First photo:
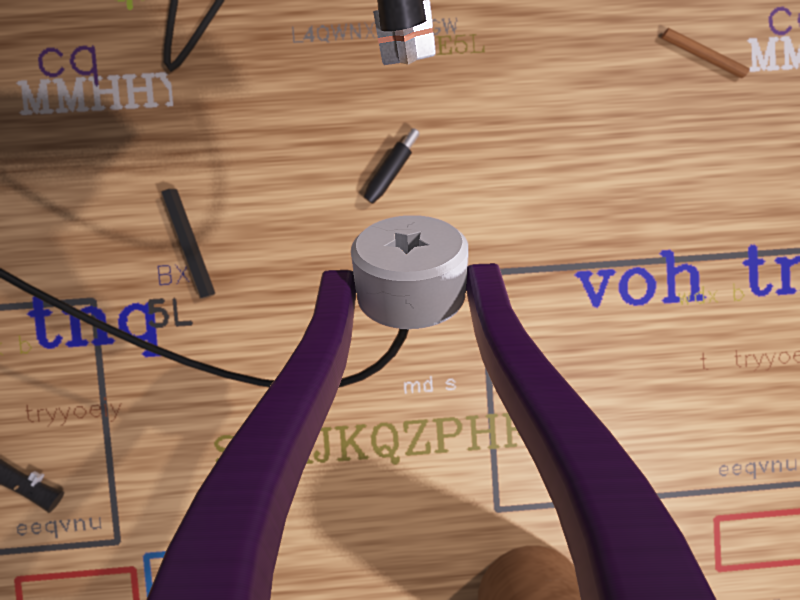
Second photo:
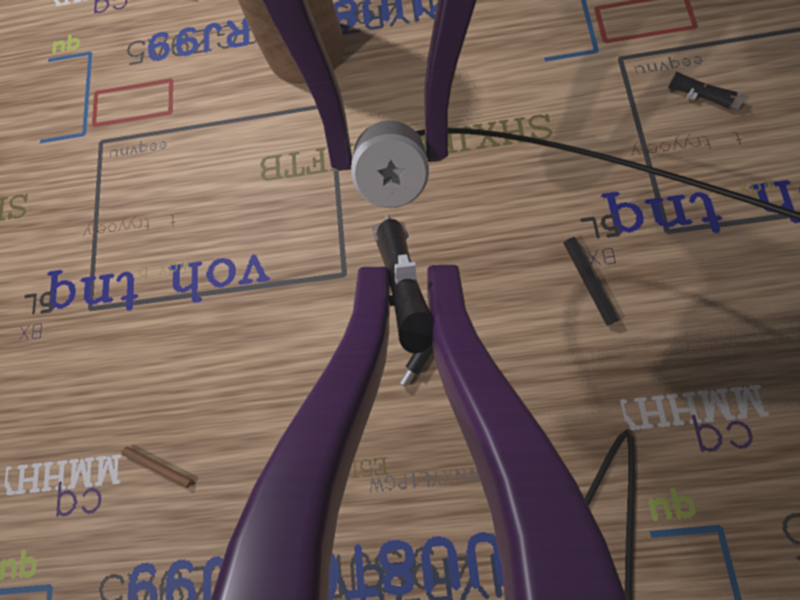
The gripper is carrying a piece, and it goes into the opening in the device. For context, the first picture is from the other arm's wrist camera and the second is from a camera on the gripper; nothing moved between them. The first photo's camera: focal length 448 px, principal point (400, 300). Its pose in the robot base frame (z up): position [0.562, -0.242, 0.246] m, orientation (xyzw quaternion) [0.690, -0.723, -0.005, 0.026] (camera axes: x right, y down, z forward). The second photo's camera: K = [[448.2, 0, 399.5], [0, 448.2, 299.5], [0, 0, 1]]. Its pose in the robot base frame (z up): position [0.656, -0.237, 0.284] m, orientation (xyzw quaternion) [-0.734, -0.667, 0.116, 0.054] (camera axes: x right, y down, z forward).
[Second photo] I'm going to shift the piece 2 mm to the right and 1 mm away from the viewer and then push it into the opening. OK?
Not yet. Swing the piece's back end 7° to the left, pivoting on its tip. Then make that move, and slide it straight in.

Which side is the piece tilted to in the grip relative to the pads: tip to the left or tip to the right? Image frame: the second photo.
left

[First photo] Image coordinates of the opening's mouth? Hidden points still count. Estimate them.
(407, 241)

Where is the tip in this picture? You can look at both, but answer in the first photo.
(409, 59)

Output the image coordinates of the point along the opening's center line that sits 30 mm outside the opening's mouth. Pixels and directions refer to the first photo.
(401, 113)

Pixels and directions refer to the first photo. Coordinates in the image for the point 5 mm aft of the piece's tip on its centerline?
(404, 28)

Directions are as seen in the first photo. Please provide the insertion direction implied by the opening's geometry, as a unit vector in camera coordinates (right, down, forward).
[0.05, 0.78, 0.63]

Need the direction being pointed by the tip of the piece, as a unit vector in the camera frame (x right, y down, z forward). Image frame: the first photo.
[0.17, 0.77, 0.61]

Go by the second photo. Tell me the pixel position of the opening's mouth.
(391, 174)

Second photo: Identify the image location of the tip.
(387, 227)

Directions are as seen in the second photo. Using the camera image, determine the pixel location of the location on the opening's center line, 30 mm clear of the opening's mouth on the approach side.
(393, 214)

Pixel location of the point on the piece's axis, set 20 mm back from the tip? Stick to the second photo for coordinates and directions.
(398, 266)

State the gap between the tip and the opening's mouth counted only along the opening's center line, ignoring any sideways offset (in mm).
40 mm

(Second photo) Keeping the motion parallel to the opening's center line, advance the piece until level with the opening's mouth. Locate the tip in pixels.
(386, 172)

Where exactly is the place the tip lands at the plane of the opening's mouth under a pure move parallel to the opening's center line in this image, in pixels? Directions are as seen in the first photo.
(414, 243)
